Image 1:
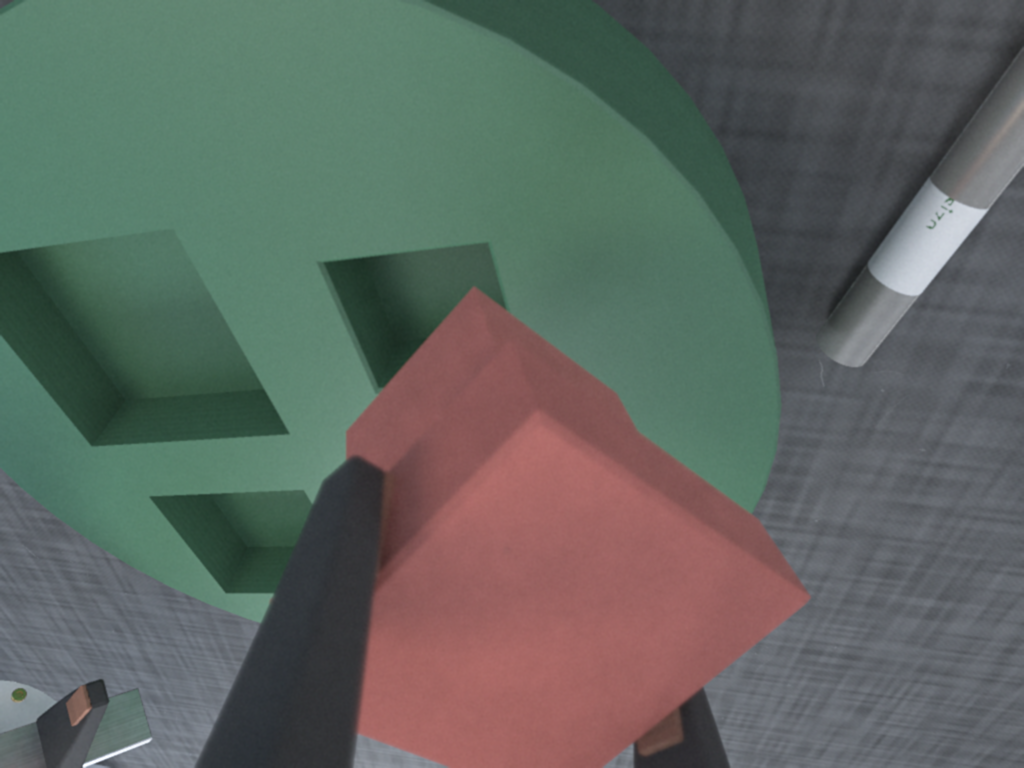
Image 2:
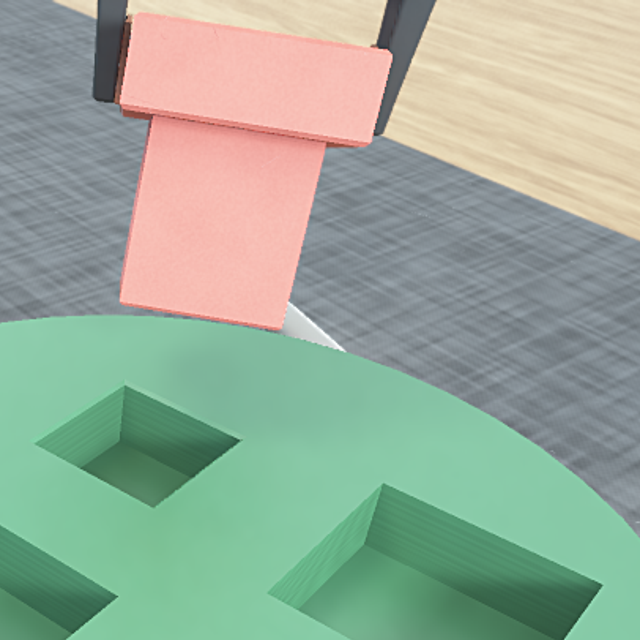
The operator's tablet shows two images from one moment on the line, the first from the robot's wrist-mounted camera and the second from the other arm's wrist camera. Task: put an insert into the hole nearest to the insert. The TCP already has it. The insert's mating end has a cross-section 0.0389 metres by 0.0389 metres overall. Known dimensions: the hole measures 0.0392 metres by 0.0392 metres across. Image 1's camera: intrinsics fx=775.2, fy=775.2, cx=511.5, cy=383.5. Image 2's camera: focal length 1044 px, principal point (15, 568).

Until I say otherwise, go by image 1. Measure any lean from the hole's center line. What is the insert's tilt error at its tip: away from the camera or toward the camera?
The tip is off by 16.1° away from the camera.
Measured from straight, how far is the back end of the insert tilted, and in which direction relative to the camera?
16.1°, toward the camera
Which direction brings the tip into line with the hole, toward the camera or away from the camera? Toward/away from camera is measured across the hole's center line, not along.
Away
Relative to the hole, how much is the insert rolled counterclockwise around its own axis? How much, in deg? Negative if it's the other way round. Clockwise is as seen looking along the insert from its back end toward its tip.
35.2
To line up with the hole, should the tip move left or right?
Left
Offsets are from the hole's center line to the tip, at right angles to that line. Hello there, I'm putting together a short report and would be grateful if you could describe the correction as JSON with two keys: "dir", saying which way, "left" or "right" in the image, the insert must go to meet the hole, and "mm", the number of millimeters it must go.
{"dir": "left", "mm": 16.9}
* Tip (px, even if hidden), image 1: (483, 409)
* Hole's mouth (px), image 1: (427, 324)
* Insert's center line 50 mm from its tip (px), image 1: (532, 591)
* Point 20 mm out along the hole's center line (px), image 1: (407, 380)
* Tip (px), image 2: (194, 306)
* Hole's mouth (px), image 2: (138, 438)
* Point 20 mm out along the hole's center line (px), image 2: (145, 373)
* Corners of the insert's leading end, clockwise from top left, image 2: (122, 286), (258, 308), (277, 330), (122, 305)
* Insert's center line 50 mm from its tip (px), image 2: (238, 93)
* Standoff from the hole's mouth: 31.0 mm
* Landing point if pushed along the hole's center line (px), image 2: (179, 409)
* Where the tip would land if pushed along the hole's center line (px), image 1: (505, 316)
